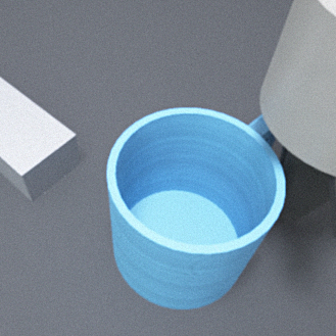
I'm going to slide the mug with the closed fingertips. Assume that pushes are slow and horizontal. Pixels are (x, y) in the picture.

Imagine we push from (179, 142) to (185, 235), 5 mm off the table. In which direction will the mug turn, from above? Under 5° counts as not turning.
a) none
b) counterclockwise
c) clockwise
a
